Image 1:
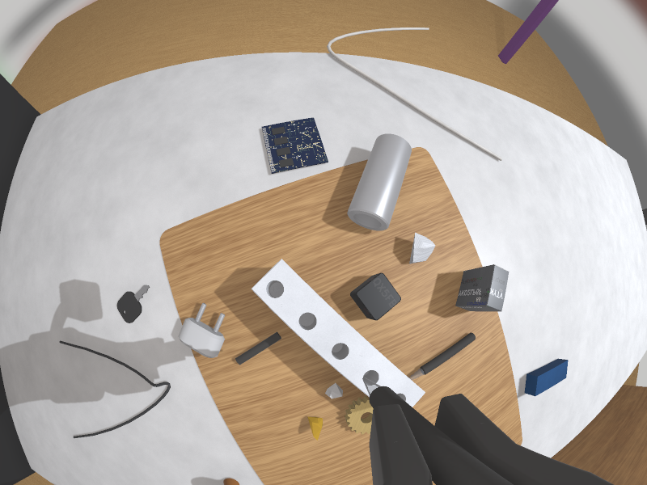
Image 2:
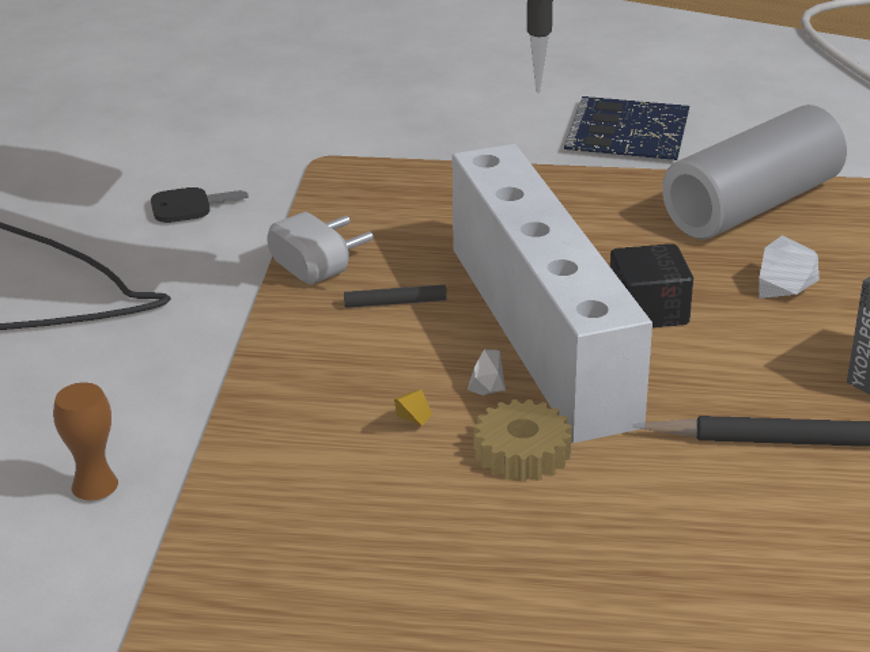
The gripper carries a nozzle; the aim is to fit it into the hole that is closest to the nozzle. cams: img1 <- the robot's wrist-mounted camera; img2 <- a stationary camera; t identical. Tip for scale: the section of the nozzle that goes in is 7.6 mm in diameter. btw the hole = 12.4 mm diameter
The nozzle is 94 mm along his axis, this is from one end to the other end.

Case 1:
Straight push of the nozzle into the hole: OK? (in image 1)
Yes. It's lined up and straight, so guide it straight in.
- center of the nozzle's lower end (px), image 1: [363, 378]
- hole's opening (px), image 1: [340, 351]
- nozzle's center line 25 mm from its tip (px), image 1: [380, 396]
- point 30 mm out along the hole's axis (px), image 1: [349, 361]
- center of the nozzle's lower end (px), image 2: [537, 92]
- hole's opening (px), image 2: [535, 229]
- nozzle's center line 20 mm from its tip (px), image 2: [539, 45]
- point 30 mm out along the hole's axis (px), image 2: [536, 165]
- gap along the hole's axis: 63.4 mm
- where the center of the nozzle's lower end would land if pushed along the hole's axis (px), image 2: [534, 230]
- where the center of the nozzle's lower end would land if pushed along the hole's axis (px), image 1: [340, 352]
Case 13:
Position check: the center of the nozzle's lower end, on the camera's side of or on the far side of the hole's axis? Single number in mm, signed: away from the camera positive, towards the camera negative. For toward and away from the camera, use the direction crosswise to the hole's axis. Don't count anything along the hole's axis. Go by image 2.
-0.7
